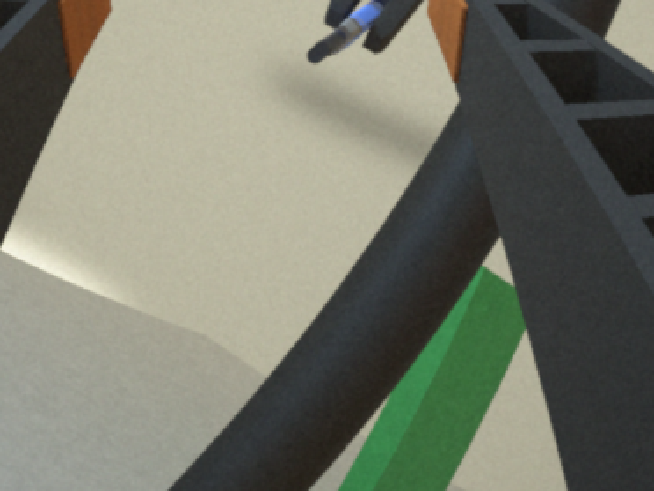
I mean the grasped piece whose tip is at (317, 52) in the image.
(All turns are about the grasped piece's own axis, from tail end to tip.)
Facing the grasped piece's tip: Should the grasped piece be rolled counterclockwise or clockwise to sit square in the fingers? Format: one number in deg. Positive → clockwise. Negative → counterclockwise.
-18.2
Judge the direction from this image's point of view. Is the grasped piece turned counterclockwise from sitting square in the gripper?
no
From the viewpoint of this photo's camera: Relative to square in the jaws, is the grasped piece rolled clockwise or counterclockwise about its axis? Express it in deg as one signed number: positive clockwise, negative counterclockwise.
18.2
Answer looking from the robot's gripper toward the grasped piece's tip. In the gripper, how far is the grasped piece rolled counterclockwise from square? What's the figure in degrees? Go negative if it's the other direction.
18.2
